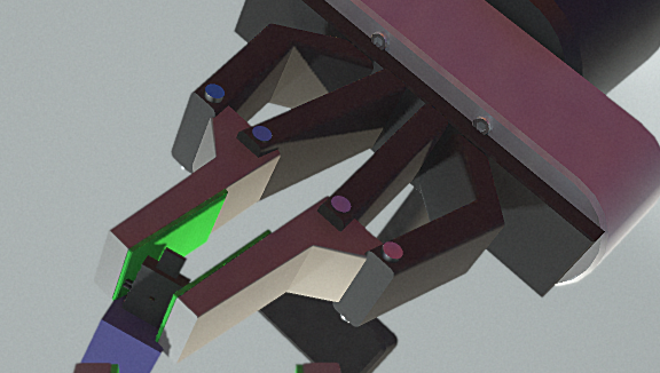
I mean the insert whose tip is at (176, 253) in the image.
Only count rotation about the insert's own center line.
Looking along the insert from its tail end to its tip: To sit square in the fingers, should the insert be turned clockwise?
no
